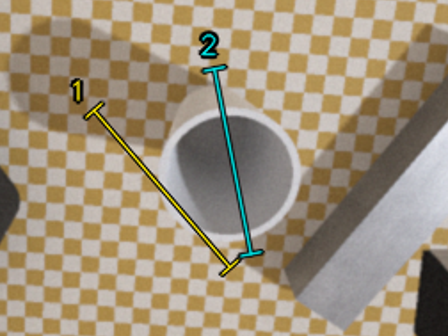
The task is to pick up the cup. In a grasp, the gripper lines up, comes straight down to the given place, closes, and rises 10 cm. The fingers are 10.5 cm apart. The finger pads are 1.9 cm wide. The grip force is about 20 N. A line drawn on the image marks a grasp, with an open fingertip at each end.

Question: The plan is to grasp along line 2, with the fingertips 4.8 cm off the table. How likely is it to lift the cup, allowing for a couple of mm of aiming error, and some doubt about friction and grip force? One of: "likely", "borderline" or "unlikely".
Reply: likely
